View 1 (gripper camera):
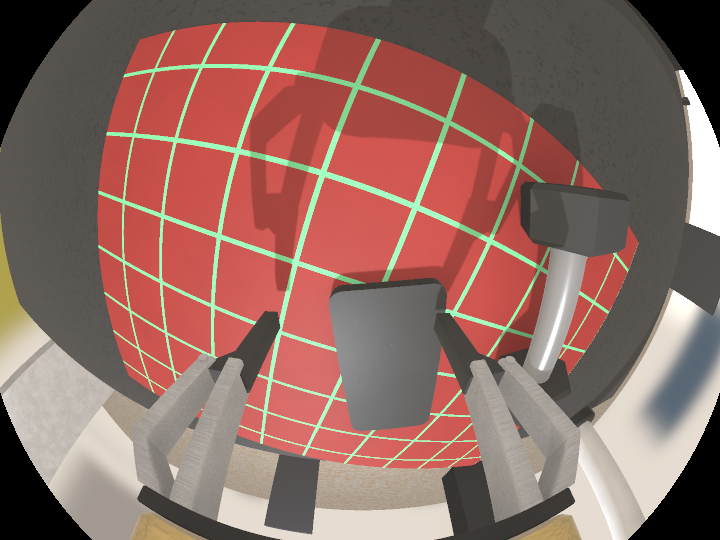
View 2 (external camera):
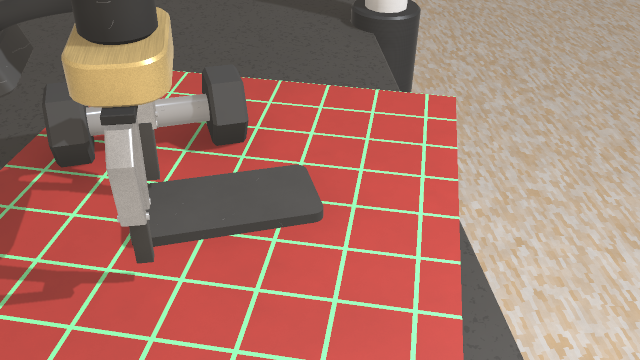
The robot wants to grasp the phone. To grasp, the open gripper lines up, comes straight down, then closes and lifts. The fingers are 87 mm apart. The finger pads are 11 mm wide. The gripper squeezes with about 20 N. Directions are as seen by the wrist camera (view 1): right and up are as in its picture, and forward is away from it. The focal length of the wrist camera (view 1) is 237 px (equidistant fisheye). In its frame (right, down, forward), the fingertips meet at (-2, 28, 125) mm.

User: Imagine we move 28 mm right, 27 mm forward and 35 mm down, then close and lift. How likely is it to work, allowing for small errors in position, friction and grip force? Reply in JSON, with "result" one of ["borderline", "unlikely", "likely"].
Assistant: {"result": "likely"}

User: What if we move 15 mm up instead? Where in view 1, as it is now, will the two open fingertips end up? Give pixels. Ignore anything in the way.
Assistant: (278, 294) and (435, 295)
